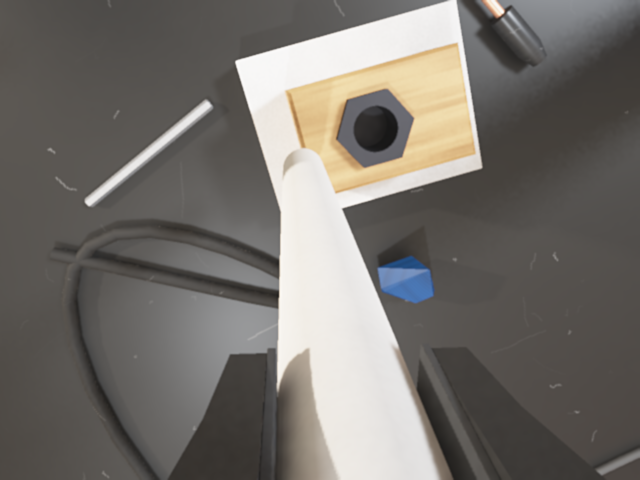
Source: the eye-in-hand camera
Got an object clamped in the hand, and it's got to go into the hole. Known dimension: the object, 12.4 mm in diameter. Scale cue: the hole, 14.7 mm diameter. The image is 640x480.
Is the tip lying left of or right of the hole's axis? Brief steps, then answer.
Tip at (302, 168), hole at (375, 129)
Gap along the axis ≈ 7.3 mm
Pushed straight in, it lands at (301, 165)
Its miss has a component of 73.9 px left
Scale that way ≈ 3.07 px/mm
Offset = 73.9 / 3.07 = 24.1 mm
=> Left

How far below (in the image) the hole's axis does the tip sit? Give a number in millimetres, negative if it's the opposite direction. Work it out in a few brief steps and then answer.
Tip at (302, 168), hole at (375, 129)
Gap along the axis ≈ 7.3 mm
Pushed straight in, it lands at (301, 165)
Its miss has a component of 34.9 px down in the image
Scale that way ≈ 3.13 px/mm
Offset = 34.9 / 3.13 = 11.2 mm
=> 11.2

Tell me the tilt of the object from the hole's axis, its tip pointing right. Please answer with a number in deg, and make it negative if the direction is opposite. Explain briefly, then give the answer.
Tip at (302, 168)
50 mm back along its center line: (311, 213)
If it were straight, that would be at (316, 206)
The difference has a component of 4.8 px left
At about 4.74 px/mm, that's 4.8 / 4.74 = 1.0 mm
Its rear end leans asin(1.0 / 50) = 1° that way, so its tip points right
=> 1

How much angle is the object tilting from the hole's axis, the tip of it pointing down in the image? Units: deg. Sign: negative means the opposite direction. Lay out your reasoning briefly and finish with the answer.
Tip at (302, 168)
50 mm back along its center line: (311, 213)
If it were straight, that would be at (316, 206)
The difference has a component of 7.2 px down in the image
At about 4.62 px/mm, that's 7.2 / 4.62 = 1.6 mm
Its rear end leans asin(1.6 / 50) = 2° that way, so its tip points up in the image
=> -2
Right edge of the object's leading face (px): (322, 168)
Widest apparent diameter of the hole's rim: 47 px
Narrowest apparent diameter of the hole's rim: 44 px
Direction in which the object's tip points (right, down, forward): [-0.07, -0.33, 0.94]
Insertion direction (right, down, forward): [-0.09, -0.30, 0.95]
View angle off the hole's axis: 13°
